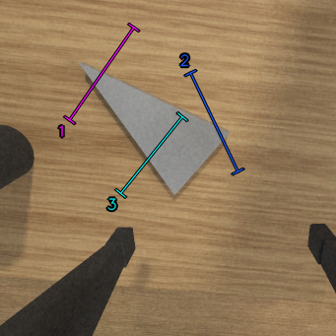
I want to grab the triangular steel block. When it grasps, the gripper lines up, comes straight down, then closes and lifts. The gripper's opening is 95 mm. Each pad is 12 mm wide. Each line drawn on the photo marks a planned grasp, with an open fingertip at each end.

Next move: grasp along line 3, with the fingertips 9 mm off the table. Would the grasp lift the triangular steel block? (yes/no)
no
